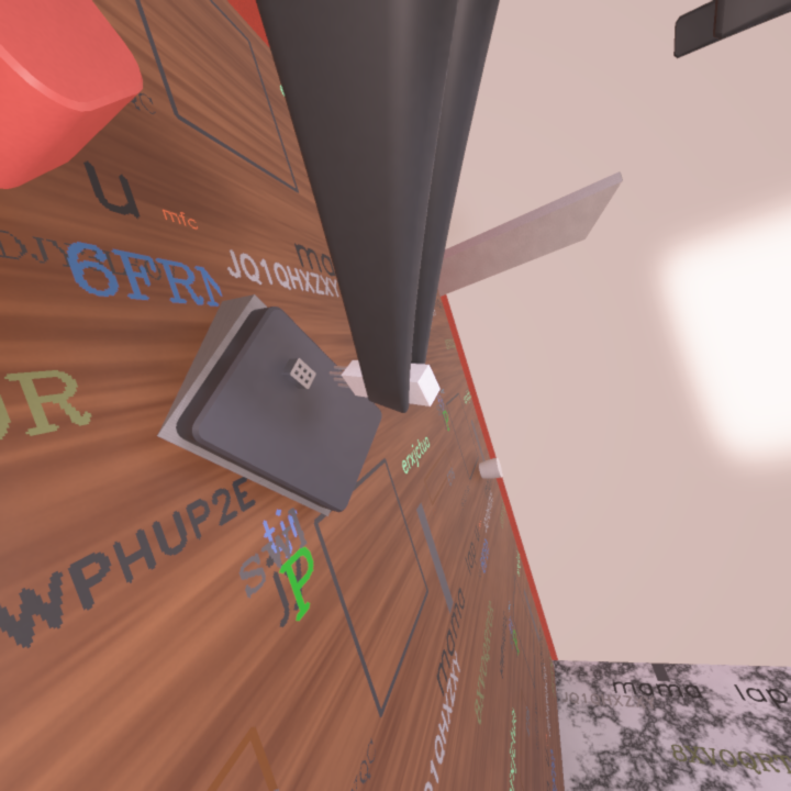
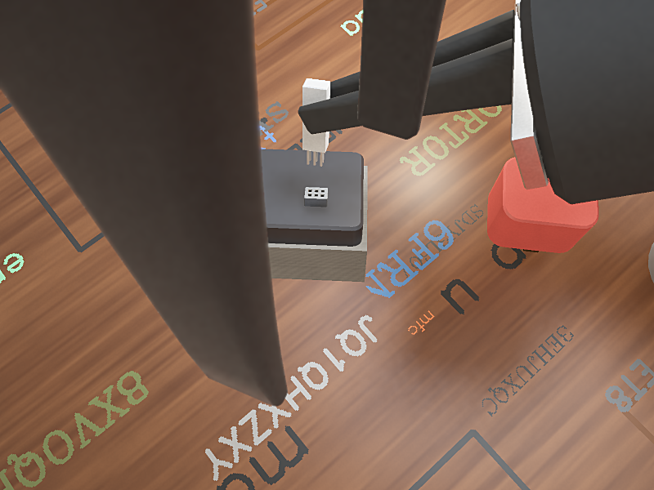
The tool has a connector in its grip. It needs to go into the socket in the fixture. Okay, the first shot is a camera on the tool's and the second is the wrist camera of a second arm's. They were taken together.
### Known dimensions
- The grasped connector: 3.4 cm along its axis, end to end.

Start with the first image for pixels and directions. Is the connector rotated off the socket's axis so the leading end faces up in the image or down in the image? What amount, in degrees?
4° up
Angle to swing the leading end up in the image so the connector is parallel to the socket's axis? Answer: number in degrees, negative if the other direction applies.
-4
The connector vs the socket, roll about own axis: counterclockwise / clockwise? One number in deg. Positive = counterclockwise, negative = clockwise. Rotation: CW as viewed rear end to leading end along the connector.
-10
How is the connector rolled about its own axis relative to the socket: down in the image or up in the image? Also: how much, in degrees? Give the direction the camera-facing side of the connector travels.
10° up
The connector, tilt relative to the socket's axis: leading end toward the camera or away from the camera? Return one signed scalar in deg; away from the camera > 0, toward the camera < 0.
3
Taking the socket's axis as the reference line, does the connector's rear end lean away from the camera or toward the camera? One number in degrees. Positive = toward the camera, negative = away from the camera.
3
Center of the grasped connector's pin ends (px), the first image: (336, 376)
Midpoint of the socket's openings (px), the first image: (303, 373)
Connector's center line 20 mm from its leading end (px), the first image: (387, 381)
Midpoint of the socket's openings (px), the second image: (316, 193)
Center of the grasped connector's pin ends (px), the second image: (315, 163)
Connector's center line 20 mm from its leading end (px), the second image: (316, 117)
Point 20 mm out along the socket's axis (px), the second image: (316, 154)
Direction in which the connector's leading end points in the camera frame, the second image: [-0.02, 0.73, 0.68]
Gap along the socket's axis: 15.1 mm
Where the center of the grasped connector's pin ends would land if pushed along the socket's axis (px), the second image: (315, 192)
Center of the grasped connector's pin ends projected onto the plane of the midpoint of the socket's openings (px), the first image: (303, 375)
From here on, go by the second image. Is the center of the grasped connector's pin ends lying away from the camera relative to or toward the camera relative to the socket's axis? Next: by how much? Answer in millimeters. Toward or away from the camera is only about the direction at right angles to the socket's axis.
0.6 mm away
